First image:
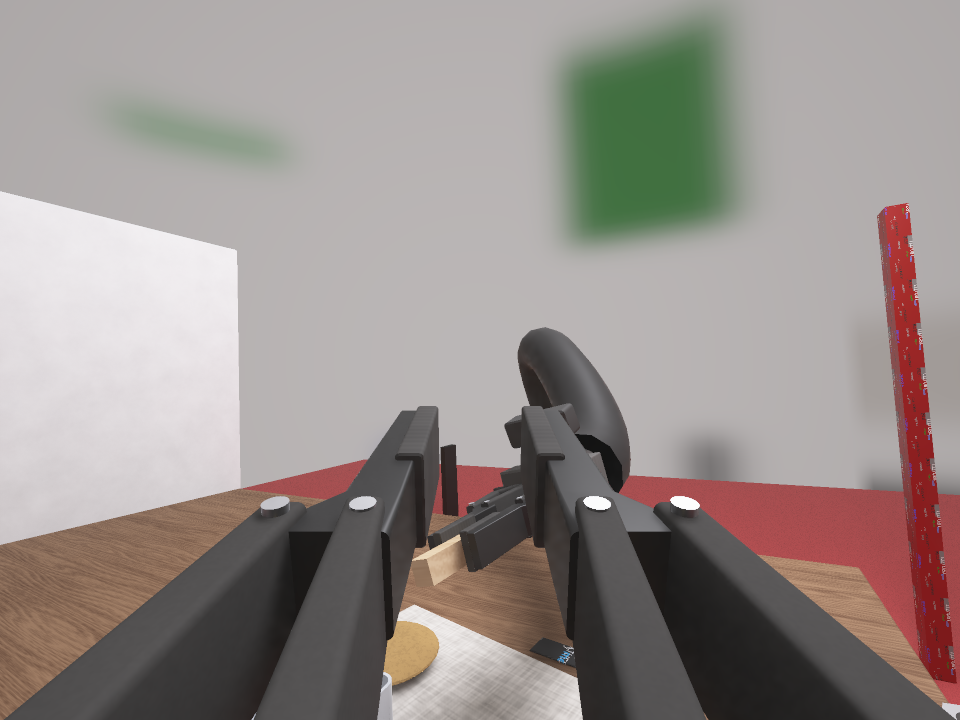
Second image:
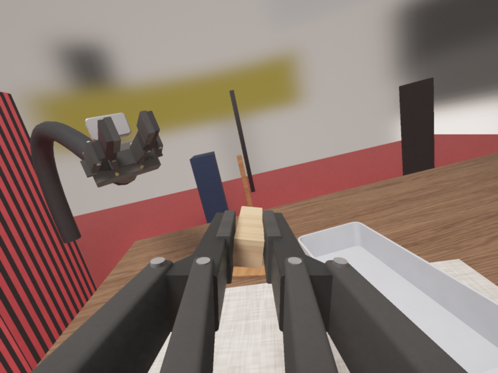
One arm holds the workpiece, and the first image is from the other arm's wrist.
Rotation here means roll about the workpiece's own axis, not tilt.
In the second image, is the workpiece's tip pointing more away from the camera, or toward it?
away
